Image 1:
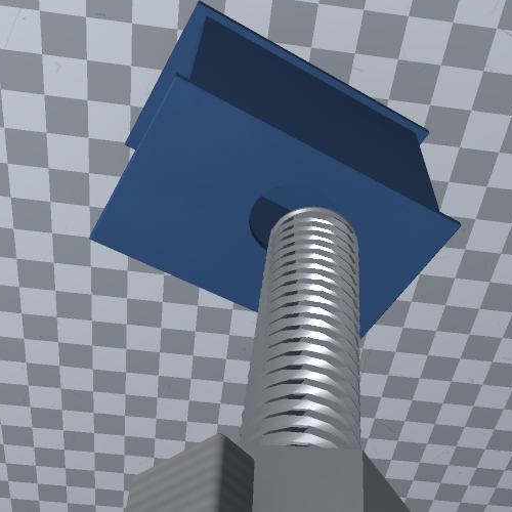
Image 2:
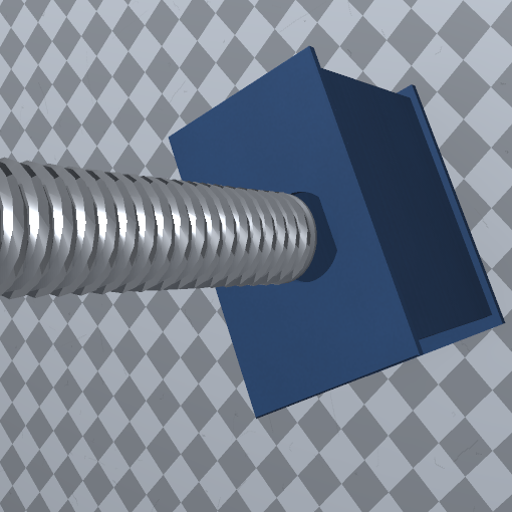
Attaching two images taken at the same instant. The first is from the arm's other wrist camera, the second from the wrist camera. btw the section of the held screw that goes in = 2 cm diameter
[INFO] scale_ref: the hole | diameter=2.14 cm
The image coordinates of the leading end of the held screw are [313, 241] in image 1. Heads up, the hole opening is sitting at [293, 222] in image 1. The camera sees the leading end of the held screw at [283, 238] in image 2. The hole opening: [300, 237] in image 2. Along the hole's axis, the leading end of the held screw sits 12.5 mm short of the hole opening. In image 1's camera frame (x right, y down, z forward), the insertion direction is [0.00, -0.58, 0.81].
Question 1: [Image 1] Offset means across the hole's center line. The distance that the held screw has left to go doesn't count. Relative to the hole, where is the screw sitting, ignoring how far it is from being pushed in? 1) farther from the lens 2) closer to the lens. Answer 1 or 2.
2
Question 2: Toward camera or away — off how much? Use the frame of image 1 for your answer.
3.1 mm toward the camera.
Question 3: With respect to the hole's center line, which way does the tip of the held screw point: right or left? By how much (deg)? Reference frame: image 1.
Right, 4 deg
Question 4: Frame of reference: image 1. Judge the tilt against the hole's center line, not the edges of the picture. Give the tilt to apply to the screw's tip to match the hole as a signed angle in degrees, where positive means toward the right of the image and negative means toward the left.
-4°
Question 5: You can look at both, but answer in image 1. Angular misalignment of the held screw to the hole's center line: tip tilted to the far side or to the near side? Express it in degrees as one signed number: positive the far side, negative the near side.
1
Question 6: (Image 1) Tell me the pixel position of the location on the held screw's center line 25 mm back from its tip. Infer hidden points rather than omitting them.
[308, 316]
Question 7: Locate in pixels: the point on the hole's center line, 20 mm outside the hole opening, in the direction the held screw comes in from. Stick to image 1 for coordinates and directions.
[294, 274]
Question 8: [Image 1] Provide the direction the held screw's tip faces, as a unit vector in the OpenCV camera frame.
[0.07, -0.57, 0.82]
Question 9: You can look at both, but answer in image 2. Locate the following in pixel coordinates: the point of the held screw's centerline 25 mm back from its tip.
[184, 234]
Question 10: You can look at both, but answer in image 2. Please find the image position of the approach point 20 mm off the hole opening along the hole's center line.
[237, 239]
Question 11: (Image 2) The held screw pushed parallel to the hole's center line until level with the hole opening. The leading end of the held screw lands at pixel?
[319, 237]
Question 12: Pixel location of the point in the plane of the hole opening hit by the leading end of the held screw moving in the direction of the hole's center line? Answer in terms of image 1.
[312, 210]
